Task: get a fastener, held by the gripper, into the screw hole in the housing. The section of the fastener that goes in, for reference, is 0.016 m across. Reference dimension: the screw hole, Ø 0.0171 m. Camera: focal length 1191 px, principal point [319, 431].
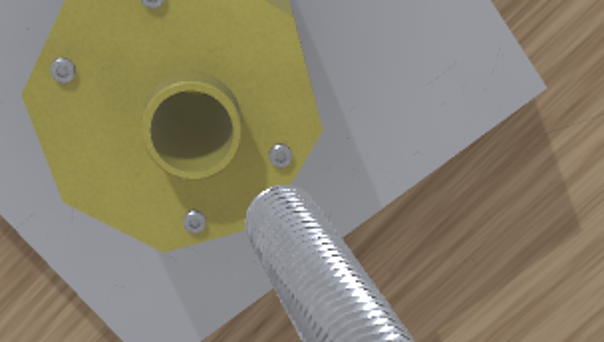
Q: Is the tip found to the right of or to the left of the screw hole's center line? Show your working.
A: Tip at [281, 220], screw hole at [192, 132]
Gap along the axis ≈ 13.0 mm
Pushed straight in, it lands at [278, 198]
Its miss has a component of 83.9 px to the right
Scale that way ≈ 4.78 px/mm
Offset = 83.9 / 4.78 = 17.6 mm
Answer: Right
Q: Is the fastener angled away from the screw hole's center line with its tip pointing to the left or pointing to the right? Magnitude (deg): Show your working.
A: Tip at [281, 220]
50 mm back along its center line: [345, 323]
If it were straight, that would be at [295, 328]
The difference has a component of 50.5 px to the right
At about 5.92 px/mm, that's 50.5 / 5.92 = 8.5 mm
Its back end leans asin(8.5 / 50) = 10° that way, so its tip points to the left
Answer: Left, 10 degrees
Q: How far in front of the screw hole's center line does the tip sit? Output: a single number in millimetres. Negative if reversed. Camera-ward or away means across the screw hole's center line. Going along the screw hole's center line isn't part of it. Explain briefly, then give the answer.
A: Tip at [281, 220], screw hole at [192, 132]
Gap along the axis ≈ 13.0 mm
Pushed straight in, it lands at [278, 198]
Its miss has a component of 68.2 px away from the viewer
Scale that way ≈ 4.64 px/mm
Offset = 68.2 / 4.64 = 14.7 mm
Answer: -14.7
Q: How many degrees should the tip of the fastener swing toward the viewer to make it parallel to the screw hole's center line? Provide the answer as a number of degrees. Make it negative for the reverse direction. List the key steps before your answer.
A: Tip at [281, 220]
50 mm back along its center line: [345, 323]
If it were straight, that would be at [295, 328]
The difference has a component of 1.2 px toward the viewer
At about 5.35 px/mm, that's 1.2 / 5.35 = 0.2 mm
Its back end leans asin(0.2 / 50) = 0° that way
Answer: 0
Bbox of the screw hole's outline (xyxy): [150, 90, 233, 172]
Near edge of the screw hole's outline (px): [189, 90]
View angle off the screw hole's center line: 17 degrees
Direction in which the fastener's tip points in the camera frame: [-0.24, -0.50, 0.83]
